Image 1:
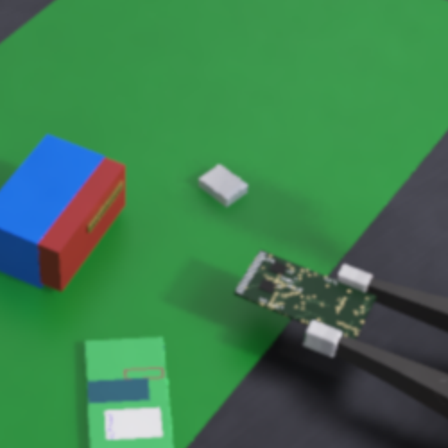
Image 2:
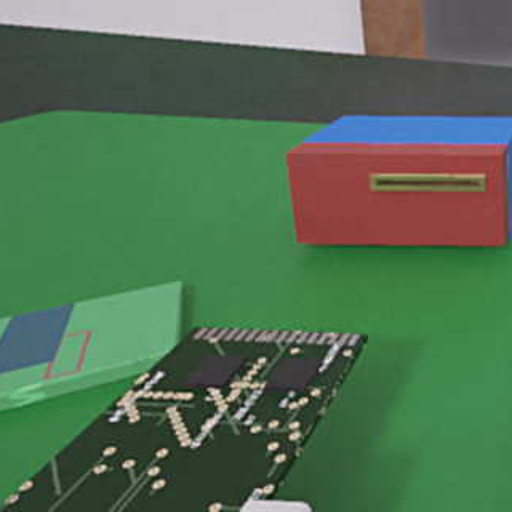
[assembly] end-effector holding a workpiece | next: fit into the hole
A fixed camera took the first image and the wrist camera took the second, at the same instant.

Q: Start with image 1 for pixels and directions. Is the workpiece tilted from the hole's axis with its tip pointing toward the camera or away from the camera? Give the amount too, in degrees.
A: Toward, 1°

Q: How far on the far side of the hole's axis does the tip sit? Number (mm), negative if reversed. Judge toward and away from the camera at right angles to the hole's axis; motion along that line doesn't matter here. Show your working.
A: Image 1: tip at [247, 271], hole at [106, 207]
Image 2: tip at [282, 333], hole at [427, 183]
Let g be the gap along the axis, d the offset away from image 1's camera, and s the offset downward in image 1
s ≈ 4.1 mm
In image 1 it looks 81.2 mm out along the axis: 0.94 g + 0.33 d = 81.2
In image 2 it looks -4.2 mm across the axis (right is positive): 0.97 d - 0.22 s = -4.2
Solving: g = 87.6 mm, d = -3.4 mm
=> -3.4

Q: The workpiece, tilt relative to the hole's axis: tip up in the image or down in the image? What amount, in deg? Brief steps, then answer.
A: Tip at [247, 271]
50 mm back along its center line: [335, 308]
If it were straight, that would be at [335, 307]
The difference has a component of 0.8 px down in the image
At about 1.94 px/mm, that's 0.8 / 1.94 = 0.4 mm
Its rear end leans asin(0.4 / 50) = 0° that way
=> 0°
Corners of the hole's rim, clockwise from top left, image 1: [121, 185], [121, 188], [91, 229], [91, 226]
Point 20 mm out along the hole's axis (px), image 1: [138, 219]
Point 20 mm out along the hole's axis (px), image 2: [409, 206]
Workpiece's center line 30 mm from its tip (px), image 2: [186, 447]
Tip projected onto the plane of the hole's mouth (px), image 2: [411, 183]
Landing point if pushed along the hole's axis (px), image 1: [101, 213]

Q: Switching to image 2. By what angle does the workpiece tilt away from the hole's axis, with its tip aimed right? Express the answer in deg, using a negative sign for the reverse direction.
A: 0

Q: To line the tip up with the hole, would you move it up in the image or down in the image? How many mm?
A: Down, 0.1 mm
